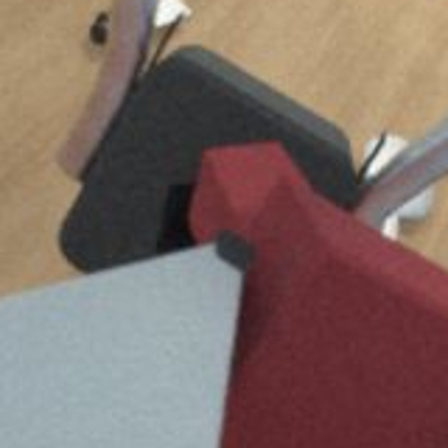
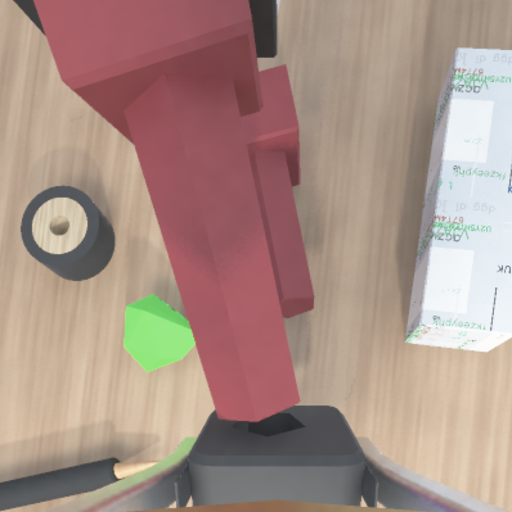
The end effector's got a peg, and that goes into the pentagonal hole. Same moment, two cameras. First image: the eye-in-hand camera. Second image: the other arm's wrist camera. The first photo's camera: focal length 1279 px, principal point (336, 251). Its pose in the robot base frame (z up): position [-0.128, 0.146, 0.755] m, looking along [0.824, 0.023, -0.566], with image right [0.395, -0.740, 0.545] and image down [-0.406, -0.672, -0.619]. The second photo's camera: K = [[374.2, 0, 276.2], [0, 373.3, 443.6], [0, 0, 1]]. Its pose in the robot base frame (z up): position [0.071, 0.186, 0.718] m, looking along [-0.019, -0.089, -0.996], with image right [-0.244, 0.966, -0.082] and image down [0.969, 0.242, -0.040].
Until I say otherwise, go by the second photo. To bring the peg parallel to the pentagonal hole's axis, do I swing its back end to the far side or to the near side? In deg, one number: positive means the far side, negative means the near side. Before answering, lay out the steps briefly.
If it were straight, the peg would be seen about 73° from end-on
It's seen about 73° from end-on
Its back end leans 73 - 73 = 0°
=> 0
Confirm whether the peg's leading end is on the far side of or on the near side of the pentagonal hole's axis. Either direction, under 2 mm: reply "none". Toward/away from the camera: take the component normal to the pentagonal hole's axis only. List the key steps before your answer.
The second photo: tip at (260, 407), pentagonal hole at (268, 422)
The first photo: tip at (245, 193), pentagonal hole at (209, 229)
Let g be the gap along the axis, d the offset away from the second photo's camera, and s the offset to the right in the second photo
s ≈ -2.2 mm
In the second photo it looks 4.0 mm out along the axis: 0.94 g + 0.33 d = 4.0
In the first photo it looks -8.3 mm out along the axis: 0.23 g + 0.96 d - 0.13 s = -8.3
Solving: g = 8.1 mm, d = -10.9 mm
=> near side
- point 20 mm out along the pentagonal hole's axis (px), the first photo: (200, 254)
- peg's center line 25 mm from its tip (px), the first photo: (267, 236)
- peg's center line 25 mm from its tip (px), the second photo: (234, 309)
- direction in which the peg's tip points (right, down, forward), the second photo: [0.22, 0.89, 0.39]
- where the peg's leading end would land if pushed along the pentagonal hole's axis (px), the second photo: (260, 436)
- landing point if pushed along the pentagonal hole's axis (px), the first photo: (247, 185)
